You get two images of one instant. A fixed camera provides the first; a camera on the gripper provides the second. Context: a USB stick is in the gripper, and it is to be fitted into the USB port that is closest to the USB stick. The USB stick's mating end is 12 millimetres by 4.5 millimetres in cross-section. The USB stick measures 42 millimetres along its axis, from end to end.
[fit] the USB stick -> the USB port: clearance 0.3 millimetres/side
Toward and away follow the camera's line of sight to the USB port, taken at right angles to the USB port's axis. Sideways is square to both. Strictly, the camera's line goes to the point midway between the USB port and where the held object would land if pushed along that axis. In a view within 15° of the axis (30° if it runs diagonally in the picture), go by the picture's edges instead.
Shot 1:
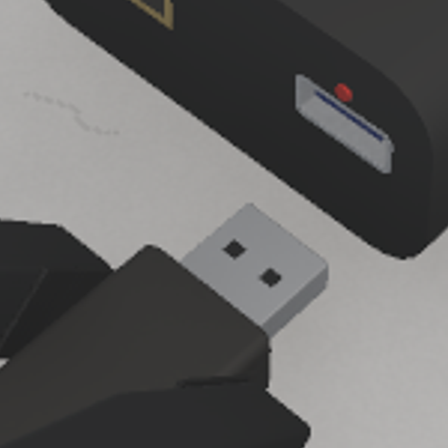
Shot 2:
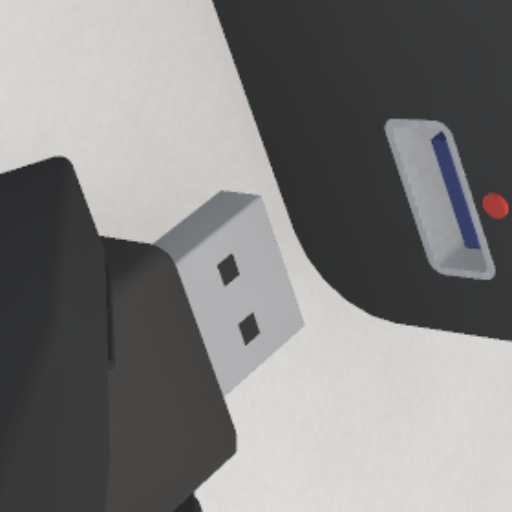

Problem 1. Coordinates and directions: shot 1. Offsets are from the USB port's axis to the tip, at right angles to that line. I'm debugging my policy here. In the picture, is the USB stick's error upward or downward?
Downward

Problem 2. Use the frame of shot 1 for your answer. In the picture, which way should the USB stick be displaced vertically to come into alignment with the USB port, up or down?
Up

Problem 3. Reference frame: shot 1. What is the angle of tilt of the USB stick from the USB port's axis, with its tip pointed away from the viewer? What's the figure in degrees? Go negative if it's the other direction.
0

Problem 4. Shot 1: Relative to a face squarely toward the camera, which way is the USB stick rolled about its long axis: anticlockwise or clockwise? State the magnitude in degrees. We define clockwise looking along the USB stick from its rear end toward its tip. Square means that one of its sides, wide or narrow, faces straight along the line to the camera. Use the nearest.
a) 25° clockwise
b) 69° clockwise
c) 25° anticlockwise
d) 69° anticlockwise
c

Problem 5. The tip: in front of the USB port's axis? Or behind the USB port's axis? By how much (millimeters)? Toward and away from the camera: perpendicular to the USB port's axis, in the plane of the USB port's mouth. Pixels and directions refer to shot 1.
behind, 9.6 mm

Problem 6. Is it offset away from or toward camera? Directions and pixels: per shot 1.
Away
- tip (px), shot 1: (288, 243)
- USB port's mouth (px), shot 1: (343, 124)
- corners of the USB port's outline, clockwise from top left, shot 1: (300, 78), (387, 140), (385, 170), (299, 108)
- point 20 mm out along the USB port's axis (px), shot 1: (211, 236)
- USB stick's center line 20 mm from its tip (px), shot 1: (155, 361)
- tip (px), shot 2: (264, 257)
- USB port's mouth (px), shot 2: (440, 199)
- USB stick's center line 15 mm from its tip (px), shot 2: (137, 362)
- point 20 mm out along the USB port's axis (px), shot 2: (279, 341)
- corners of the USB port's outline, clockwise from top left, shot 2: (390, 126), (443, 128), (489, 272), (437, 266)
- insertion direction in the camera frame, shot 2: [0.67, -0.45, 0.59]
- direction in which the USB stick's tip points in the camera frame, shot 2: [0.67, -0.45, 0.59]
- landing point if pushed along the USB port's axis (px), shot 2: (333, 198)
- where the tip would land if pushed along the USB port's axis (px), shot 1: (345, 193)

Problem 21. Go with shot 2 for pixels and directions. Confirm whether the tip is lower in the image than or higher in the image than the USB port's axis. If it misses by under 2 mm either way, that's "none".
higher
